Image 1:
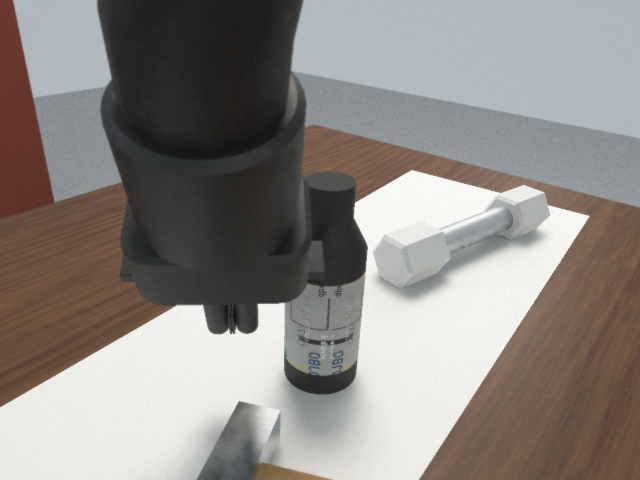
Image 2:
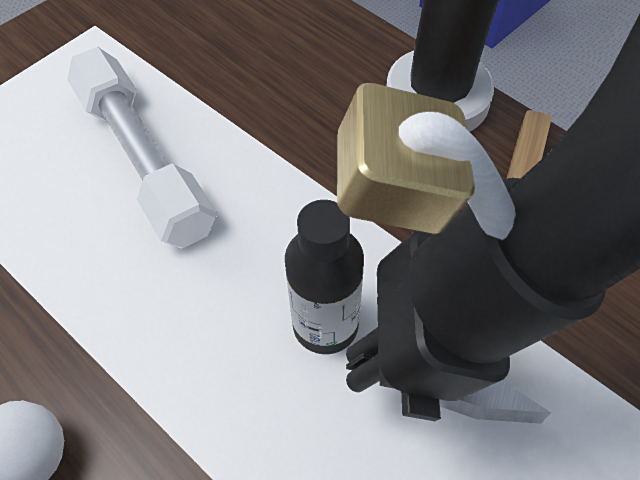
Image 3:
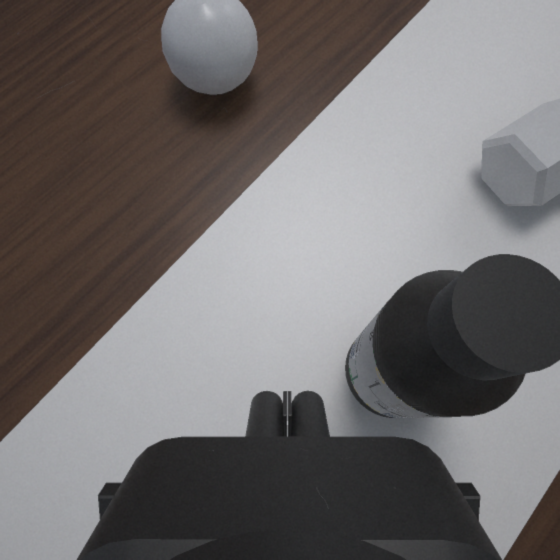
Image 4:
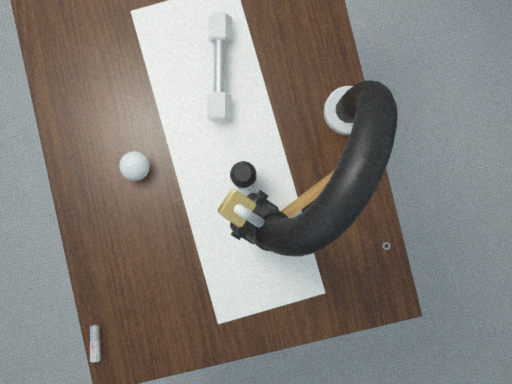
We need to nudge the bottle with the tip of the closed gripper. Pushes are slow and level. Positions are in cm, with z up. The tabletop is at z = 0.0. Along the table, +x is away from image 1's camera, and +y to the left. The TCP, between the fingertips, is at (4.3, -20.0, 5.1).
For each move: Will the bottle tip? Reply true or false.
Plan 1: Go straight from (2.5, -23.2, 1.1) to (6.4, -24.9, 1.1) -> false
